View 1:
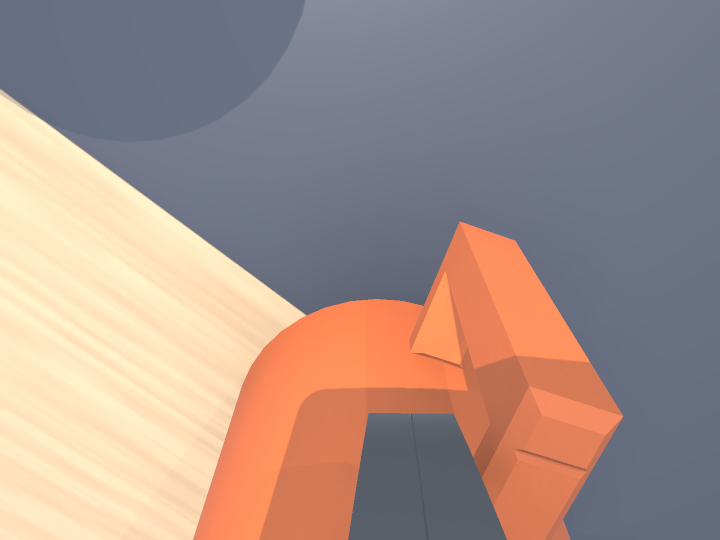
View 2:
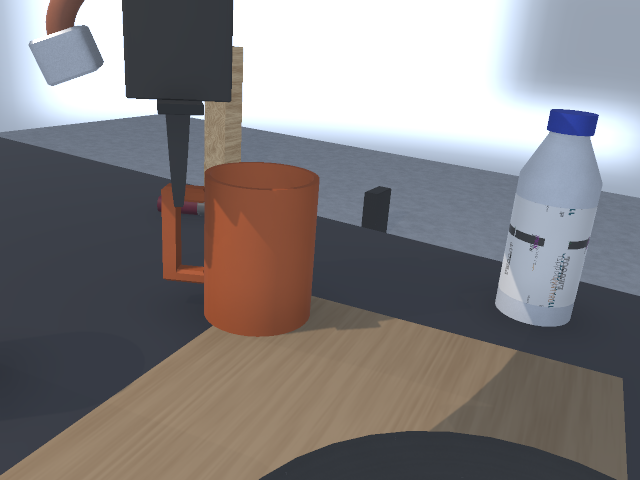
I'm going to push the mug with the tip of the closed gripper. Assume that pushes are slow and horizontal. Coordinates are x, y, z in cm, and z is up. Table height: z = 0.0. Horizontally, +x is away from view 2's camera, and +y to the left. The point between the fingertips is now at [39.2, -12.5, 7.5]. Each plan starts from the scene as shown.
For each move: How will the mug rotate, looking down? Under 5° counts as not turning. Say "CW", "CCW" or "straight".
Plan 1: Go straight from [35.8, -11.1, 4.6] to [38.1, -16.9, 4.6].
CCW
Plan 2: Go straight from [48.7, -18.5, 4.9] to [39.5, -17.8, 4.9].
CW
